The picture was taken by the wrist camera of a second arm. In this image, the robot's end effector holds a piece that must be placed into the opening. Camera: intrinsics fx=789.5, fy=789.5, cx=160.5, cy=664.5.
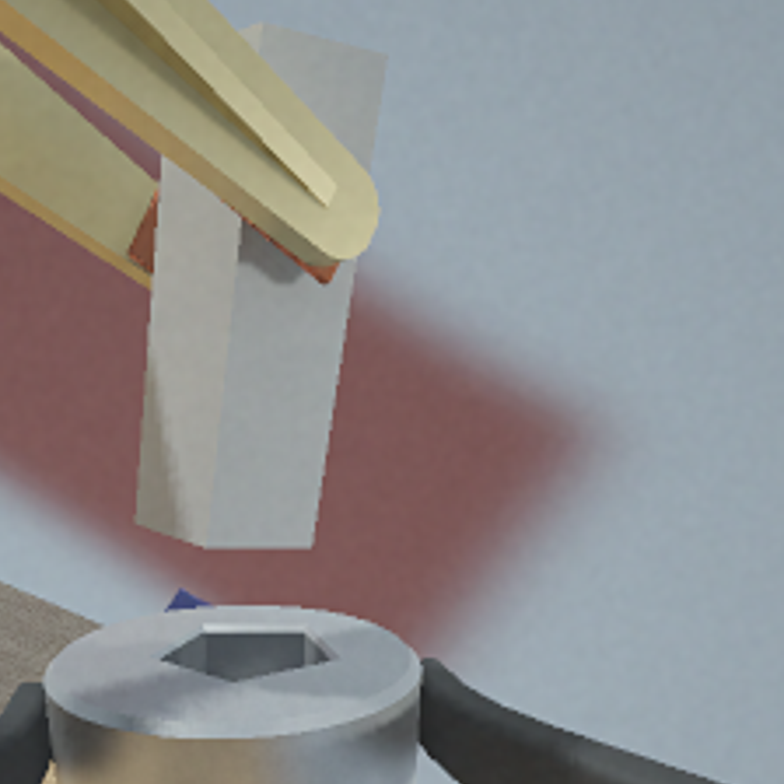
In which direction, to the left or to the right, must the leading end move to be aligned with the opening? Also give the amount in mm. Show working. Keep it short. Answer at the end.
Leading end at (226, 530), opening at (245, 647)
Gap along the axis ≈ 23.1 mm
Pushed straight in, it lands at (231, 657)
Its miss has a component of 15.1 px to the left
Scale that way ≈ 5.43 px/mm
Offset = 15.1 / 5.43 = 2.8 mm
Answer: right, 2.8 mm

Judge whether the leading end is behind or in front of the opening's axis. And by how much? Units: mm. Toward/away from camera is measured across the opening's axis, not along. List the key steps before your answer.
Leading end at (226, 530), opening at (245, 647)
Gap along the axis ≈ 23.1 mm
Pushed straight in, it lands at (231, 657)
Its miss has a component of 9.1 px toward the viewer
Scale that way ≈ 1.73 px/mm
Offset = 9.1 / 1.73 = 5.3 mm
Answer: in front, 5.3 mm

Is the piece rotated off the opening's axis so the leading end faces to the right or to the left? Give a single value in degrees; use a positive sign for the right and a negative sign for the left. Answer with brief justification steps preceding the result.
Leading end at (226, 530)
50 mm back along its center line: (264, 200)
If it were straight, that would be at (215, 201)
The difference has a component of 49.4 px to the right
At about 6.69 px/mm, that's 49.4 / 6.69 = 7.4 mm
Its tail end leans asin(7.4 / 50) = 9° that way, so its leading end points to the left
Answer: -9

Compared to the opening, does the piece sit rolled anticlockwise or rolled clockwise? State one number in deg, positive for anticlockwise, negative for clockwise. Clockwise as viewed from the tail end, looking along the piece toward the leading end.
-4
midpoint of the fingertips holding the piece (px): (284, 271)
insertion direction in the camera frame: [0.06, 0.94, 0.33]
